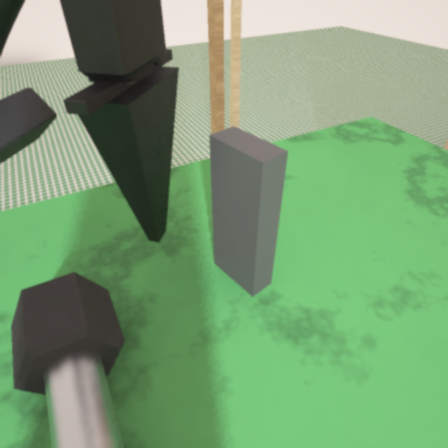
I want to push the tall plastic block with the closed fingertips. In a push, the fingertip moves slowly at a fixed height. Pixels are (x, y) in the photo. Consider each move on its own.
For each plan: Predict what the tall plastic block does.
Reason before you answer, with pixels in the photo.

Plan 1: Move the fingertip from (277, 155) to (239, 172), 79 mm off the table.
Center of mass: (244, 218)
The push is 79 mm up, and the edge of the base is 8 mm past the center of mass.
Tipping takes table friction over about 0.1, and most tables have more.
Answer: It starts to tip over.

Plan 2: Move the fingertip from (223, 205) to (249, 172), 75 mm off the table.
Center of mass: (244, 218)
The push is 75 mm up, and the edge of the base is 10 mm past the center of mass.
Tipping takes table friction over about 0.1, and most tables have more.
Answer: It starts to tip over.
